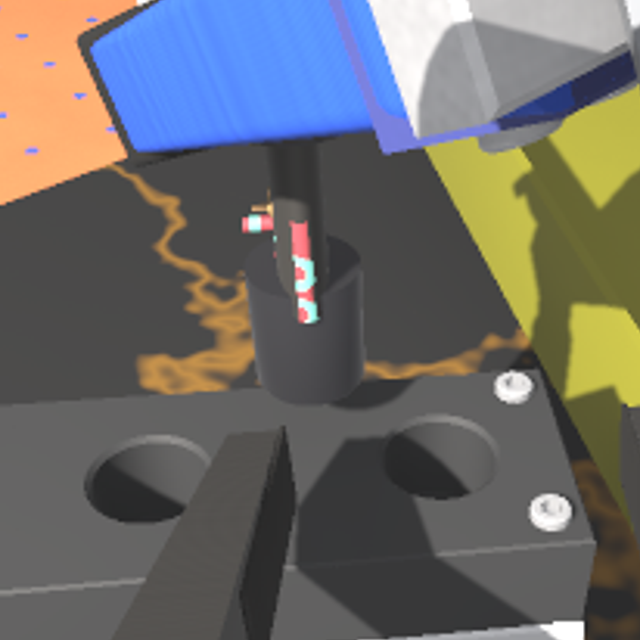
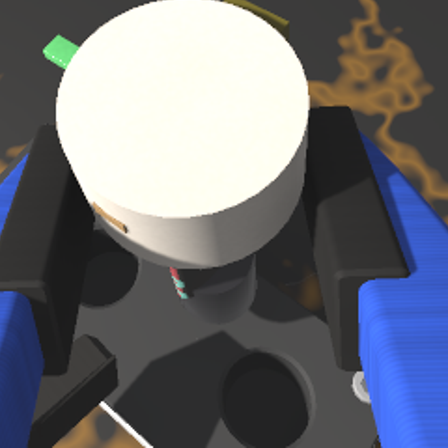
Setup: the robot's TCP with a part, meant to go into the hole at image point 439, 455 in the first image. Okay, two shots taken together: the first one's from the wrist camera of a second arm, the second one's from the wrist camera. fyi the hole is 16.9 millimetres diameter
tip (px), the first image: (311, 372)
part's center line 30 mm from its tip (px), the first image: (296, 190)
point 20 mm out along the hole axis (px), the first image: (444, 348)
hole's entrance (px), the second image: (266, 398)
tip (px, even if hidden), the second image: (215, 283)
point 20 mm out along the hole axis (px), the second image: (265, 376)
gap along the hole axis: 9.4 mm
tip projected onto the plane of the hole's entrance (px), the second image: (218, 297)
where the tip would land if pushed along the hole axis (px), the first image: (314, 420)
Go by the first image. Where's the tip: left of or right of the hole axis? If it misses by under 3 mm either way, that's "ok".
left
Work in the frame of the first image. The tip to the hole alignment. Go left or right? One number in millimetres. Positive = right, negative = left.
18.8
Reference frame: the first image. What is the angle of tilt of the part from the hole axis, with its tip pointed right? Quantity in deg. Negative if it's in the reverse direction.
1
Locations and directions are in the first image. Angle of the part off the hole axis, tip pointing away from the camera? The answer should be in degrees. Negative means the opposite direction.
0
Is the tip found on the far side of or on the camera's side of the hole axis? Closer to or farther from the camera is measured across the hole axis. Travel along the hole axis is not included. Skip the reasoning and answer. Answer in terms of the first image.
far side
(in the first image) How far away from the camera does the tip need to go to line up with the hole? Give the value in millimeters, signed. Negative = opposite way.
-8.0
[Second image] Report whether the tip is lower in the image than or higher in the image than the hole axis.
higher
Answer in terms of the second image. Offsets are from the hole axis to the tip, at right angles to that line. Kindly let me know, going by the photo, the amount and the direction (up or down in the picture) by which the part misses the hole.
Up, 19.0 mm
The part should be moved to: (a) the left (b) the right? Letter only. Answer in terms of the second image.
b
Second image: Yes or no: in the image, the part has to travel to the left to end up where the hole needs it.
No
